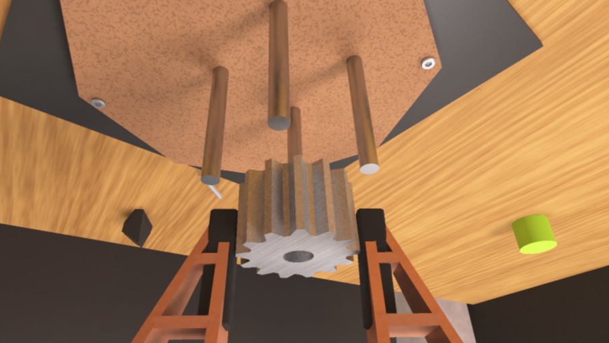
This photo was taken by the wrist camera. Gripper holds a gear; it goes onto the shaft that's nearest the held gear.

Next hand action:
Move the gear 4.9 mm left and 4.7 mm towards the camera. Then slide it straight on.
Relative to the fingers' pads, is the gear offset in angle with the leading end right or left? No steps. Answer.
Left
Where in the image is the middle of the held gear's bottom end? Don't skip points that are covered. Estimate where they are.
(295, 188)
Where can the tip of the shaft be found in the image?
(279, 123)
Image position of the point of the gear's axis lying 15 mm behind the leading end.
(297, 232)
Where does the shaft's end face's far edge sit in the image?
(279, 130)
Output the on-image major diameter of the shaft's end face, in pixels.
23
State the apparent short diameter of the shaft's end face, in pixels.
15
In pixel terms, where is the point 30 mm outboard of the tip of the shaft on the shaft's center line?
(279, 203)
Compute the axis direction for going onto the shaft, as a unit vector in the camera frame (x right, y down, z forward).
[-0.04, -0.85, 0.52]
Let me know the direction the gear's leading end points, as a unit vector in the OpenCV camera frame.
[-0.05, -0.84, 0.54]
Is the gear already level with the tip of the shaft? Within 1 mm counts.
No
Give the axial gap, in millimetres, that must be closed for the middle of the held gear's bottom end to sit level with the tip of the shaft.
22.1 mm
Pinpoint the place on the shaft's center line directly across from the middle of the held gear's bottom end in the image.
(279, 180)
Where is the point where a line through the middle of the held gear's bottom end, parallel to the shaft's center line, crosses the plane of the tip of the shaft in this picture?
(294, 132)
